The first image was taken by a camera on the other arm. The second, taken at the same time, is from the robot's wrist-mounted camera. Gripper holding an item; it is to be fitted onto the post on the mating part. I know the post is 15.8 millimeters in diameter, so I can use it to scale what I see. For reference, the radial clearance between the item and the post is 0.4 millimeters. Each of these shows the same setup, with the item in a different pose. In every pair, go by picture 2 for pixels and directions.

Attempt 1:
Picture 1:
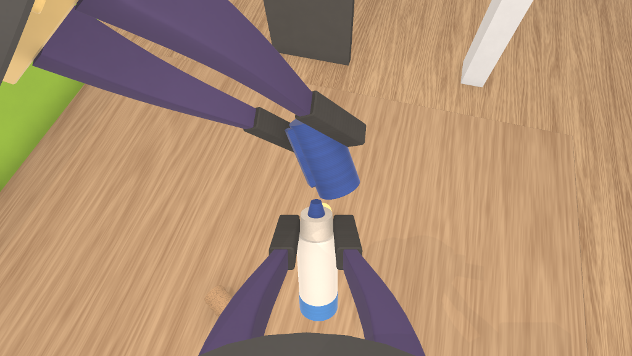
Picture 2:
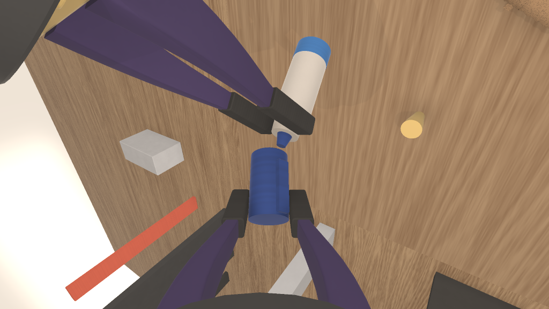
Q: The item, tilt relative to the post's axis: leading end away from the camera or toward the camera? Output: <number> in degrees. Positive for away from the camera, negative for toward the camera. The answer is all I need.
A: +11

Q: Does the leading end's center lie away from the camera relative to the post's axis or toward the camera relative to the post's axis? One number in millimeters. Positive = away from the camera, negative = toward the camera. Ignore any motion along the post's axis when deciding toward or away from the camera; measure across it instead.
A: +11.4
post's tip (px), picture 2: (280, 146)

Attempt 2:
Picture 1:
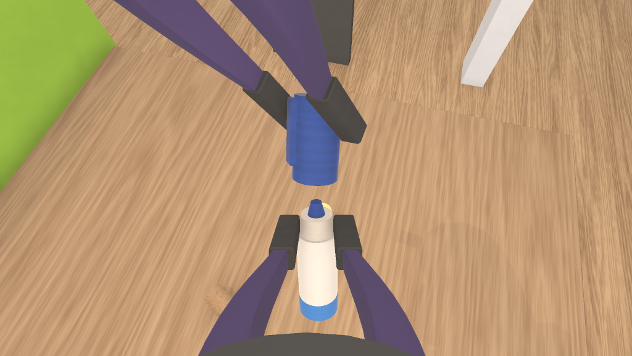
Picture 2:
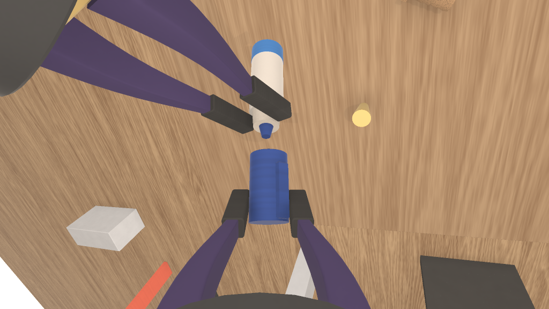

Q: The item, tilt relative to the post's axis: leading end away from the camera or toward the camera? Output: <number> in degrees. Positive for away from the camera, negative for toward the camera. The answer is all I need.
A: -8

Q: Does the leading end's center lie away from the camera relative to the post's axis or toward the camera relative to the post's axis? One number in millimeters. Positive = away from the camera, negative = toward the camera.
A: +1.7
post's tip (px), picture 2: (266, 136)
